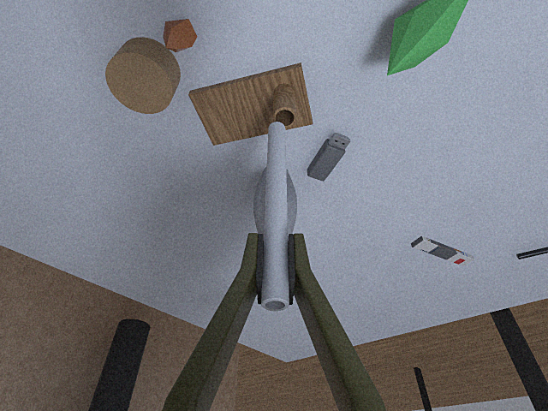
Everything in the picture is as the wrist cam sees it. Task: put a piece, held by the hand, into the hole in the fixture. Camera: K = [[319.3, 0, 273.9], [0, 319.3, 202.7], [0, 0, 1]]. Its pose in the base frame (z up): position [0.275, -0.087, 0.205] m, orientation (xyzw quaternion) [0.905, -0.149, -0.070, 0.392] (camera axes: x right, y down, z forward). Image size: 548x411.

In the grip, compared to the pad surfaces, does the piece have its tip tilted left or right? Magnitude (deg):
0°
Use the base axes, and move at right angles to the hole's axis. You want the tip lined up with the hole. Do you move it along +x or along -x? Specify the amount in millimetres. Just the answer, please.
+x, 5.9 mm
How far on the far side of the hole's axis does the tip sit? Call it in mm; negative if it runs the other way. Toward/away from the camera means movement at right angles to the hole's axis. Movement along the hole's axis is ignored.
4.3
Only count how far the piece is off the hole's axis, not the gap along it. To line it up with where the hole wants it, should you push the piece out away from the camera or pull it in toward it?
Pull in
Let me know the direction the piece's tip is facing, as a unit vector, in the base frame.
[0.00, 0.00, -1.00]
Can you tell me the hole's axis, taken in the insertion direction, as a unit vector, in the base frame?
[0.00, 0.00, -1.00]
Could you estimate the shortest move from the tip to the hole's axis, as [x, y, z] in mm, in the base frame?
[5.9, 2.7, 0.0]
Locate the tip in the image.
[276, 129]
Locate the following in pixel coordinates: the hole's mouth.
[284, 118]
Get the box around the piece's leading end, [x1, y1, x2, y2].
[268, 121, 285, 136]
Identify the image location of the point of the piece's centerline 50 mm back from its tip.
[276, 186]
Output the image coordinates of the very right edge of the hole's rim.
[294, 117]
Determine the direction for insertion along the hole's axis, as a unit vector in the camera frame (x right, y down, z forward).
[0.01, -0.73, 0.68]
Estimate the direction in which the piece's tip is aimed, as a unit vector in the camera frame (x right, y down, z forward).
[0.01, -0.73, 0.68]
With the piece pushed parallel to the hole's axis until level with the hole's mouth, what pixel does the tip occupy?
[276, 124]
